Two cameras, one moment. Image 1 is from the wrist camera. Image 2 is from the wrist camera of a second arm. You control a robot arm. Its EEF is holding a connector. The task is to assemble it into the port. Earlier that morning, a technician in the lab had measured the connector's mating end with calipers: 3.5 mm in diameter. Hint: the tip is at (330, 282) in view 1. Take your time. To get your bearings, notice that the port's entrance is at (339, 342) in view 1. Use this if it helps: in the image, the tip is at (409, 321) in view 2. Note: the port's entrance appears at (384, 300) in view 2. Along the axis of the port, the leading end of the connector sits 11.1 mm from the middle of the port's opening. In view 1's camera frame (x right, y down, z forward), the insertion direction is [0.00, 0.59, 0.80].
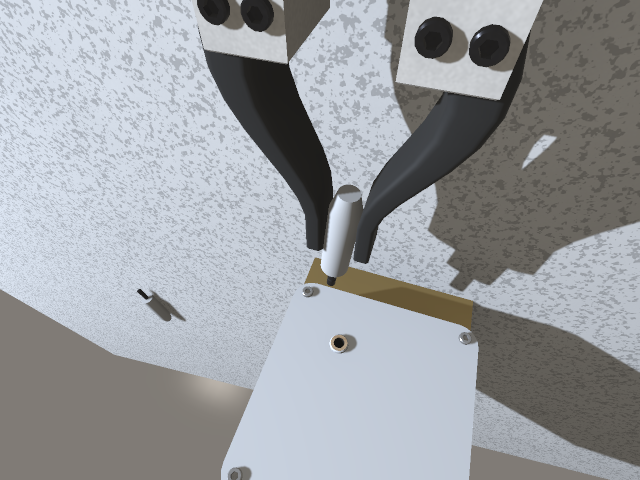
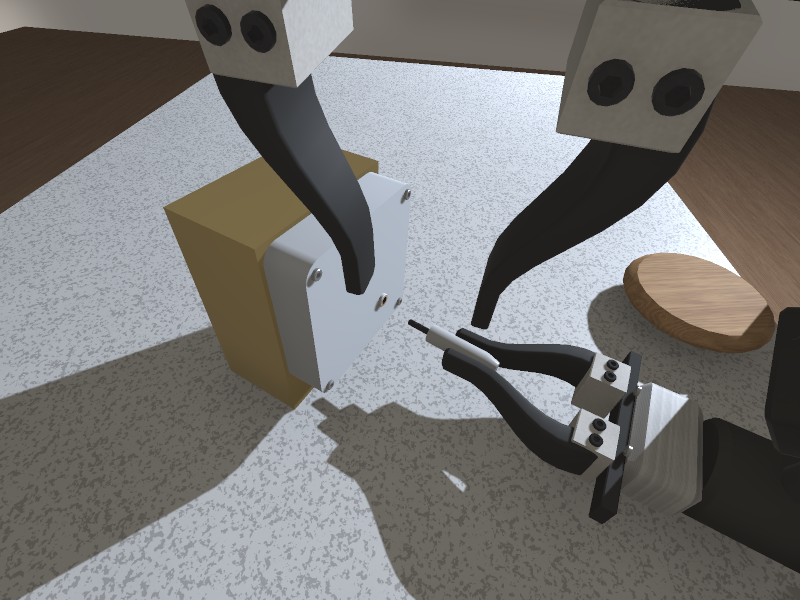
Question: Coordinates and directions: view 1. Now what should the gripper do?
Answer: Tilt the connector's tail end 4.4 degrees left, pivoting on its tip. Move the connector 4.9 mm right and 20.3 mm towards the camera. Then slide it straight in.
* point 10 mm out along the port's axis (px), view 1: (340, 332)
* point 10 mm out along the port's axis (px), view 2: (400, 308)
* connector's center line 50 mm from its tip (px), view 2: (490, 365)
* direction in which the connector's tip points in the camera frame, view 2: [-0.82, -0.42, 0.39]
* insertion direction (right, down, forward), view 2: [-0.86, -0.38, 0.33]
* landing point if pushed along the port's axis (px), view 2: (392, 313)
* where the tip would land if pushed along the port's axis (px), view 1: (330, 295)
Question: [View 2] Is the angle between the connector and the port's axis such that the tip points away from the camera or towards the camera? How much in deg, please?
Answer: away, 3.3 degrees
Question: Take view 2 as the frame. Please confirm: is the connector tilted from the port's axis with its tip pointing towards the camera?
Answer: no
